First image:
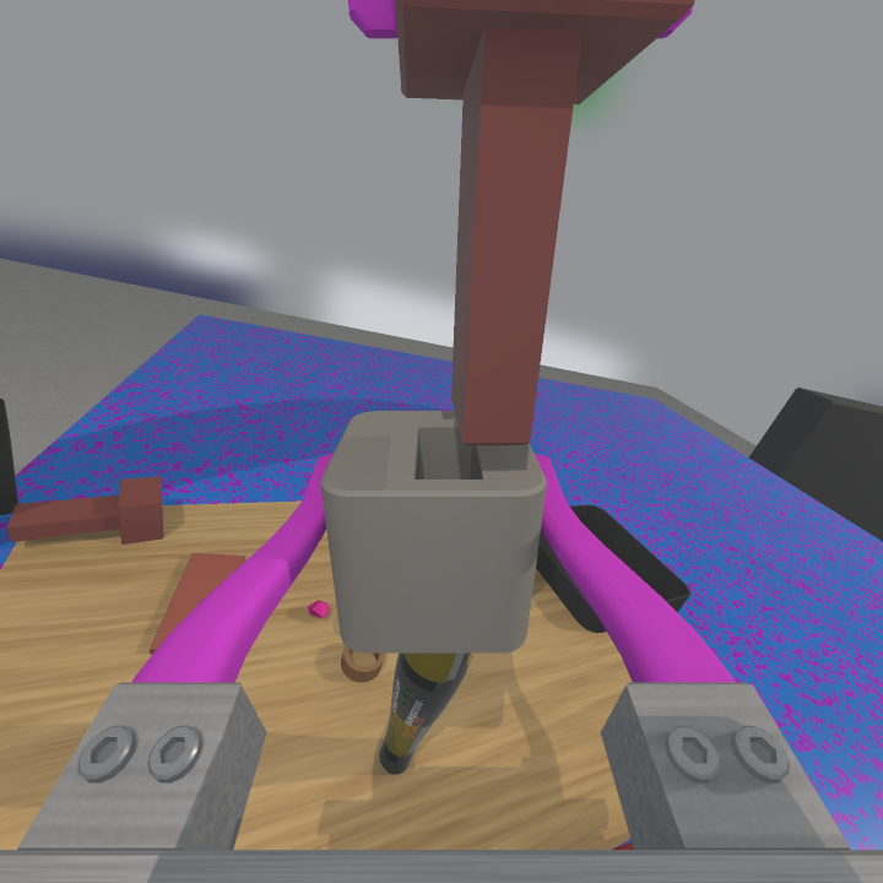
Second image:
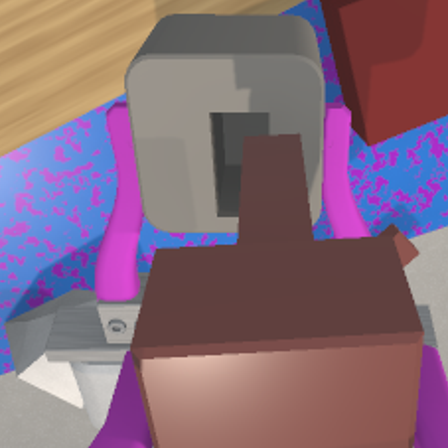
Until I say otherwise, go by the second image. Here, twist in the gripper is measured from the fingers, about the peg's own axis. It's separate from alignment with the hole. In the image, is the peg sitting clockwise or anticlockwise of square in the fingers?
anticlockwise
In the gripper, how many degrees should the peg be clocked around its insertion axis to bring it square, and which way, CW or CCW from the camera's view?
3° CW
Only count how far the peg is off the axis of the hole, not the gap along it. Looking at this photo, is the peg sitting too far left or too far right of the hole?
It's sitting too far right.
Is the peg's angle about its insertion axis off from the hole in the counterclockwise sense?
Yes.
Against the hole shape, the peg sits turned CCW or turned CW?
CCW
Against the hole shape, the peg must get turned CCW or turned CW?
CW
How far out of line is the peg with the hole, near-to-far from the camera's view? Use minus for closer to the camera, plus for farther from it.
+1 mm
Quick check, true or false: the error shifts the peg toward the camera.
False
